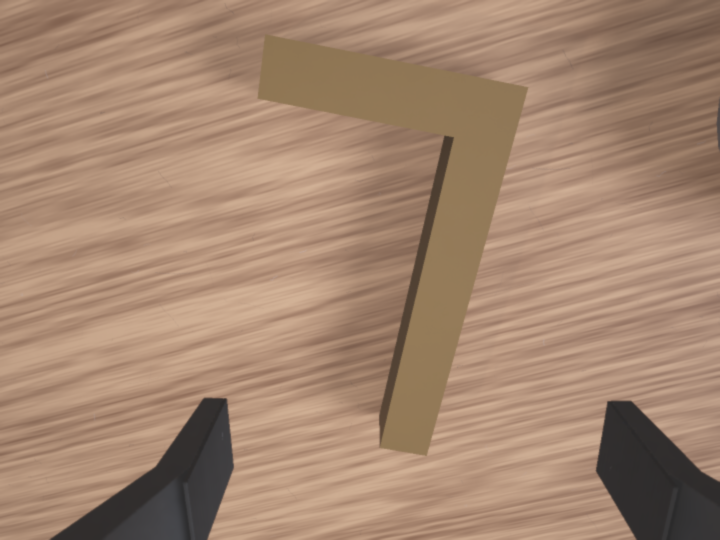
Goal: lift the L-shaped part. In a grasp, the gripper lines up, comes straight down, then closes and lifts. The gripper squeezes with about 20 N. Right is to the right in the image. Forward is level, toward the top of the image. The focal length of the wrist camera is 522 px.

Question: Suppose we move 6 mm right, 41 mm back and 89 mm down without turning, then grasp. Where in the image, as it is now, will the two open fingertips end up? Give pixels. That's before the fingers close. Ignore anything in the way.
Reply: [305, 386] and [511, 387]

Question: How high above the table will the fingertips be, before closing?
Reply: 13 mm

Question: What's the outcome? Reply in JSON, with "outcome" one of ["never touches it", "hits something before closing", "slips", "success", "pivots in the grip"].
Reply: {"outcome": "success"}

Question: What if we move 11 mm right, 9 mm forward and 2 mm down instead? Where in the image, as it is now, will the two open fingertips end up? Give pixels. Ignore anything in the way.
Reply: [275, 395] and [648, 398]

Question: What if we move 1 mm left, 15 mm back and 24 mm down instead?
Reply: [252, 425] and [553, 428]

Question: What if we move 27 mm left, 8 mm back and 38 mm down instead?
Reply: [176, 378] and [455, 380]

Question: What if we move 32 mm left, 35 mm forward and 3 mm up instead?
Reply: [61, 299] and [474, 300]

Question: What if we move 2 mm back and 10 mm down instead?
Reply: [241, 413] and [582, 415]

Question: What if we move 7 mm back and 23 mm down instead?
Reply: [254, 402] and [562, 404]

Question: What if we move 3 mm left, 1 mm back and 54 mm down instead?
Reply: [263, 334] and [522, 335]
